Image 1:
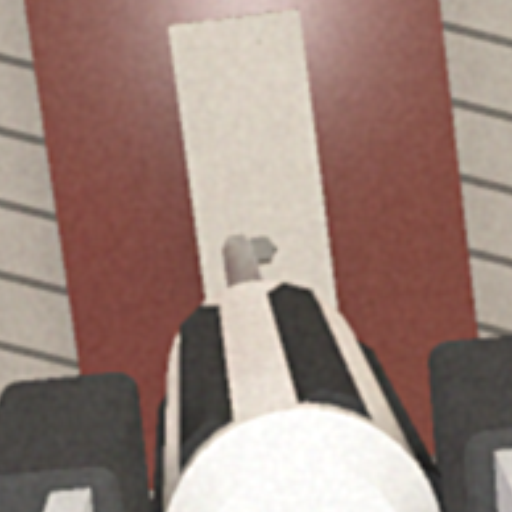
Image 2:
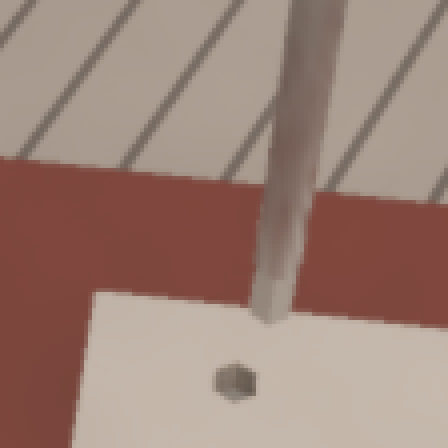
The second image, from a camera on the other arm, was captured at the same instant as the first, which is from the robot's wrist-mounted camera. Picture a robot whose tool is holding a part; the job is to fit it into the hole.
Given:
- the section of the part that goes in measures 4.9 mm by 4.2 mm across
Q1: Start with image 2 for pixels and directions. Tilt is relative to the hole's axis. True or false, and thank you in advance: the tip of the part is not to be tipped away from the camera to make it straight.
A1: True
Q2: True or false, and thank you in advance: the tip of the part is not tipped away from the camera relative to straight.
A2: False
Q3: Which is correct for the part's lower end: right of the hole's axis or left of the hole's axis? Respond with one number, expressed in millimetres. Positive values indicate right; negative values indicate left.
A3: 2.6
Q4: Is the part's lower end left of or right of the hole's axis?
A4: right
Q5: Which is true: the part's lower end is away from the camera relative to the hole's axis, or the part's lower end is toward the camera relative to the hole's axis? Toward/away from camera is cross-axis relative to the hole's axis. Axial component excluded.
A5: away
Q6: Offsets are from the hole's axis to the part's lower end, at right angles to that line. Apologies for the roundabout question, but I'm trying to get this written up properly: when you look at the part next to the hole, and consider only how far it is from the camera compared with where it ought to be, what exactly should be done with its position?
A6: Move it closer to the camera
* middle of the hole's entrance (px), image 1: (260, 250)
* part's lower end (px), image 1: (236, 247)
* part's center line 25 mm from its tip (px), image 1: (242, 275)
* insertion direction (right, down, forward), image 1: [0.00, -0.14, 0.99]
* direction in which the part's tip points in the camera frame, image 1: [-0.05, -0.13, 0.99]
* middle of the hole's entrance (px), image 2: (235, 382)
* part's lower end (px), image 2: (269, 307)
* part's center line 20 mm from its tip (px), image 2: (285, 206)
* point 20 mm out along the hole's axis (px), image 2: (248, 284)
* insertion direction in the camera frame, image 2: [0.00, 0.53, 0.85]
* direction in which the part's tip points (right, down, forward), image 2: [0.01, 0.49, 0.87]
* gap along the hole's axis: 10.6 mm
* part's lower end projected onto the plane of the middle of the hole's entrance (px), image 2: (262, 358)
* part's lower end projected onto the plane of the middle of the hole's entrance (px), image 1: (237, 237)
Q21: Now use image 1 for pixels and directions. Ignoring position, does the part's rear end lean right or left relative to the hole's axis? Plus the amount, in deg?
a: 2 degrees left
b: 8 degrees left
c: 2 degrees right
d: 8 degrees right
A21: c
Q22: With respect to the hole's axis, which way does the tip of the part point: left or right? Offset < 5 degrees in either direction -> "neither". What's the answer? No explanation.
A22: neither
